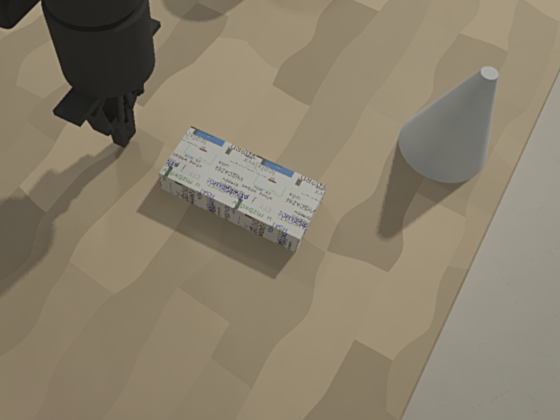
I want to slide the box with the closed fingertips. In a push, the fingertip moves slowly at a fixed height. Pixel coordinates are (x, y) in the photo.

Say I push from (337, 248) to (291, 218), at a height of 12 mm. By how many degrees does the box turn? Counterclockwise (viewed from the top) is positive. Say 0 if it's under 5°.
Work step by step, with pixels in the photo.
In the photo, it goes mostly left.
The center of mass is at (241, 187).
The push's line passes through the center of mass.
Pushing left, through the center of mass, slides it with almost no turn.
Answer: 0
